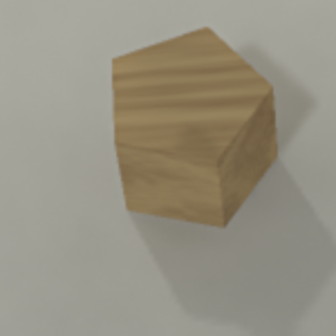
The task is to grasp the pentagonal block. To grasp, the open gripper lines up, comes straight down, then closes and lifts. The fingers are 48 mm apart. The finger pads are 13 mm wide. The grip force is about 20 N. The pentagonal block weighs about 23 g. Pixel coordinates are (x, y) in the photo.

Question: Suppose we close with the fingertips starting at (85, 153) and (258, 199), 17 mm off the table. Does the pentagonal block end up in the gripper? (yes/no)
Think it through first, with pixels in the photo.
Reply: Way in: clear.
The fingers overlap it by 14 mm from their tips.
Width at the pads: 32 mm
Once gripped, the pads press on it about 20° from head-on.
Weight: about 23 g
Center of mass: (189, 129), 16 mm horizontally from the middle of where it's gripped
The pads can hold that.
Answer: yes
